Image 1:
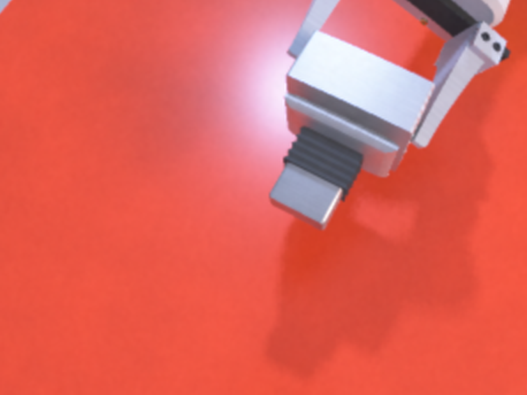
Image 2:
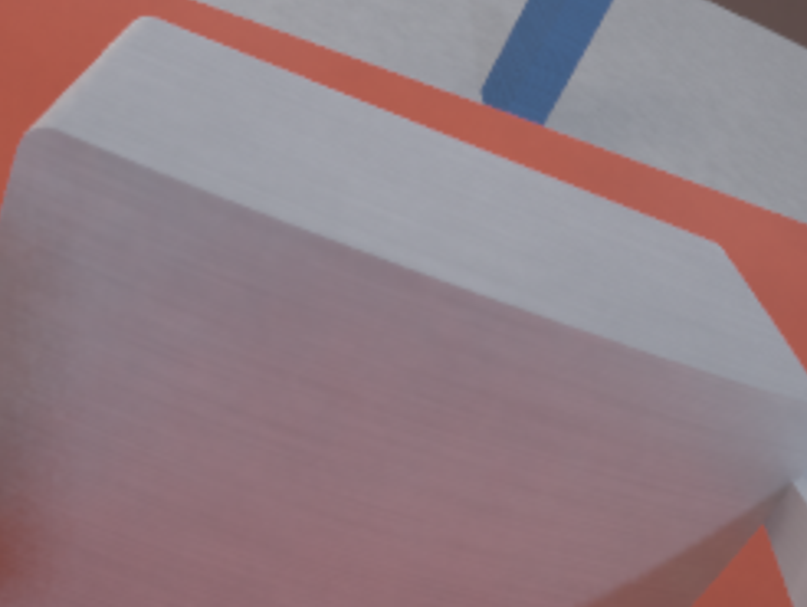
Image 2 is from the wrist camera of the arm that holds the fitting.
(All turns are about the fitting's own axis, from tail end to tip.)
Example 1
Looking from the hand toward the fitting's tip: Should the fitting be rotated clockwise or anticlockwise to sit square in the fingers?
Anticlockwise

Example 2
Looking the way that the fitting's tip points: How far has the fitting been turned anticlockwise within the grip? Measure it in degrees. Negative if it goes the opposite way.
-23

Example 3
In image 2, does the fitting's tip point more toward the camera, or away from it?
Away
